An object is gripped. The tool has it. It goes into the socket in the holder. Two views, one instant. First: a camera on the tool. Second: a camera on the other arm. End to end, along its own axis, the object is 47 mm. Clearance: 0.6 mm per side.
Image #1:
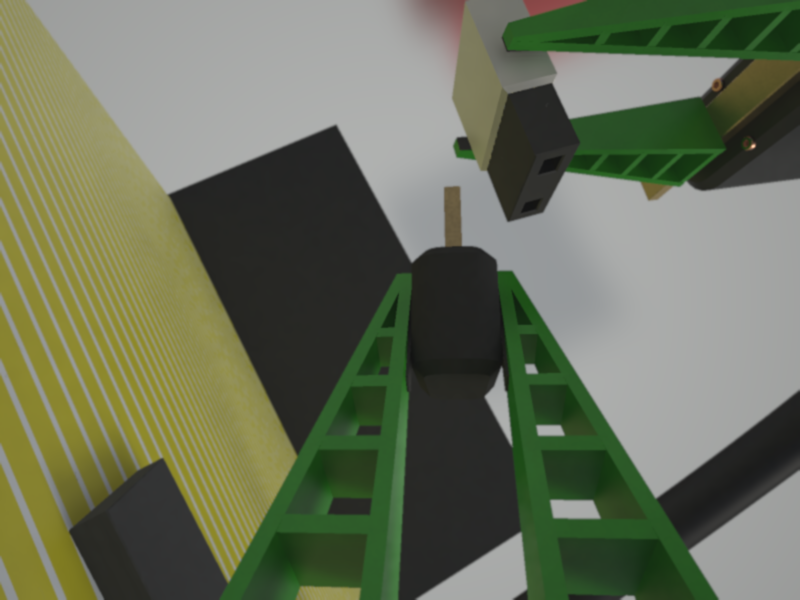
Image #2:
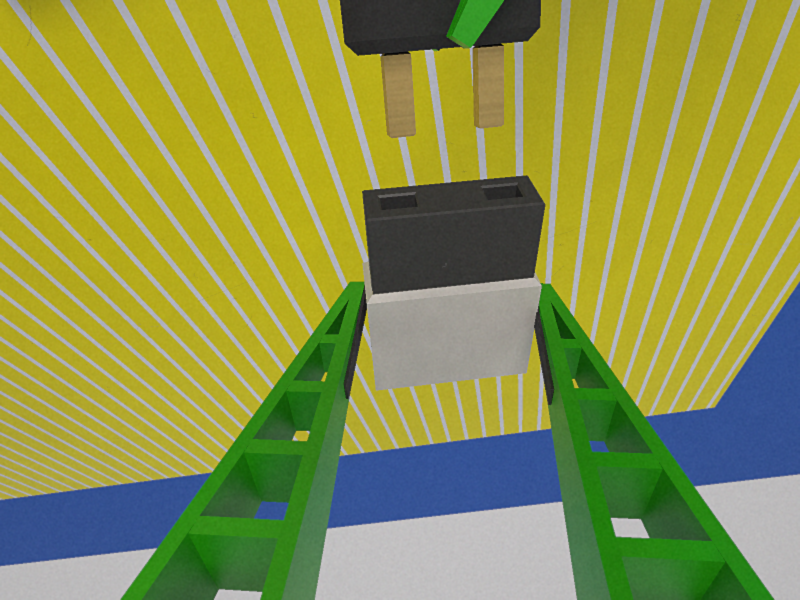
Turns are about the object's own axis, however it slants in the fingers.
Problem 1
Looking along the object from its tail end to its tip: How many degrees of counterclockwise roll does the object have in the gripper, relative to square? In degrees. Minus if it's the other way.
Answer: 0

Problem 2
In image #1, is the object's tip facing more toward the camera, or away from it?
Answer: Away
